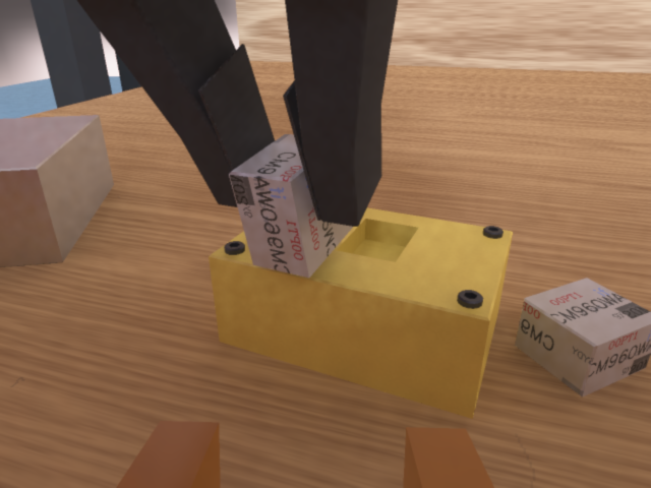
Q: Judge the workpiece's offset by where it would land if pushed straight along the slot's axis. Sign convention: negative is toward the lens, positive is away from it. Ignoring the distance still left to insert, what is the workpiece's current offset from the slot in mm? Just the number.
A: -16
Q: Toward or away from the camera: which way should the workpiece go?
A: Away from the camera
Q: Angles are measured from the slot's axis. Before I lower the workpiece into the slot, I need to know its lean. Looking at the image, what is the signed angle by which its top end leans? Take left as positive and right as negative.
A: 7°
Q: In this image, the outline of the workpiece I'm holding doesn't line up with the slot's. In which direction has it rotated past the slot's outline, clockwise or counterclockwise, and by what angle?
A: Clockwise, 5°.
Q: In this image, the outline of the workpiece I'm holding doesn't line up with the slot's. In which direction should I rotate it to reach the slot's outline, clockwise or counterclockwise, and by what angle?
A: Counterclockwise, 5°.
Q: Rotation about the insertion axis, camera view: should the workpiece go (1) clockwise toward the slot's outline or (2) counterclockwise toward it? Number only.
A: 2
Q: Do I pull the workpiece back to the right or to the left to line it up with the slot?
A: right
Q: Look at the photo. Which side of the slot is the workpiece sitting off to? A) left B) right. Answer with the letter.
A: A
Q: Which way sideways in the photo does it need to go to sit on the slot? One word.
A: right
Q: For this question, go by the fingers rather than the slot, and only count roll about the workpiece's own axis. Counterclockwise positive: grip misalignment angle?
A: -5°
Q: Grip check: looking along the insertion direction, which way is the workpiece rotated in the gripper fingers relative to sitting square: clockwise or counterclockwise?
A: Clockwise
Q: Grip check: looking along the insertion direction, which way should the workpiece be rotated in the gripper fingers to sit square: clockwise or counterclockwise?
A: Counterclockwise
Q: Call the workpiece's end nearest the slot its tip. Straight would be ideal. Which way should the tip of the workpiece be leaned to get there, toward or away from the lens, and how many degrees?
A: Toward the lens, 7°
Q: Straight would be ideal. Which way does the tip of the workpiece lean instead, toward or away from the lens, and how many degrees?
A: Away from the lens, 7°
